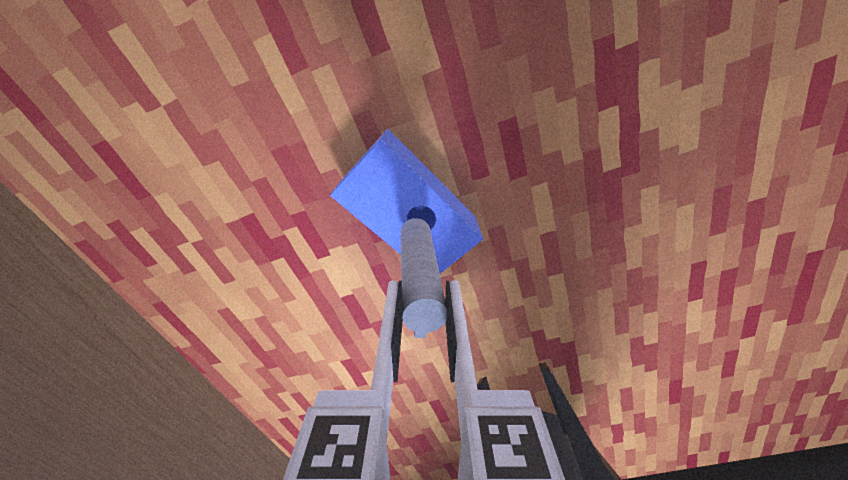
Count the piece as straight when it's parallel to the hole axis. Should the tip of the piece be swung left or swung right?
It should be swung right.

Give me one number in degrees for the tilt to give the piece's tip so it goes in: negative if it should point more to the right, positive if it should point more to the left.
-4.6°

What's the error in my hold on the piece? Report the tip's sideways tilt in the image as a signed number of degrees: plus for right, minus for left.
-4.6°

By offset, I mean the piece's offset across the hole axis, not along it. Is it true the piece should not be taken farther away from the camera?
Yes

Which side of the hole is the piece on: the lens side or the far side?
the far side

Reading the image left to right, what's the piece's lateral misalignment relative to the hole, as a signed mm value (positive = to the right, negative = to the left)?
-3.2 mm

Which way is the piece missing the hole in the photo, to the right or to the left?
It's missing it to the left.

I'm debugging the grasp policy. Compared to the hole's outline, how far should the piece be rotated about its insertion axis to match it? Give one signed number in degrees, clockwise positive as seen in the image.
34.0°
